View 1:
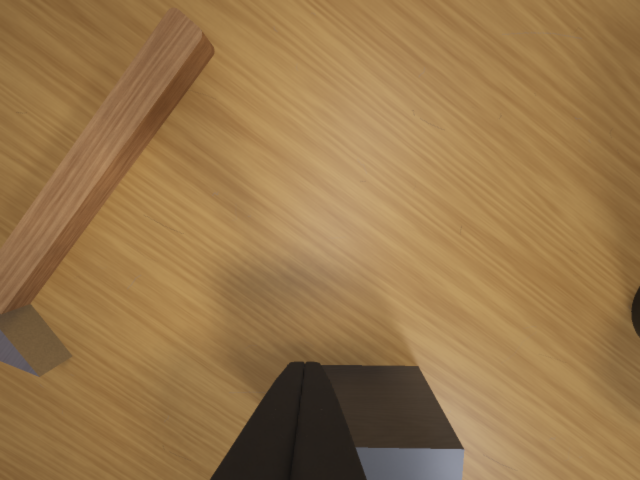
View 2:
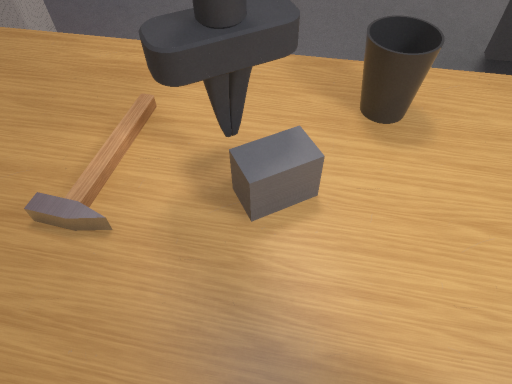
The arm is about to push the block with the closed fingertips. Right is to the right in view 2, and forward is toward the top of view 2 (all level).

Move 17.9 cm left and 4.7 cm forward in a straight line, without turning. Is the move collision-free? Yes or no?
Yes
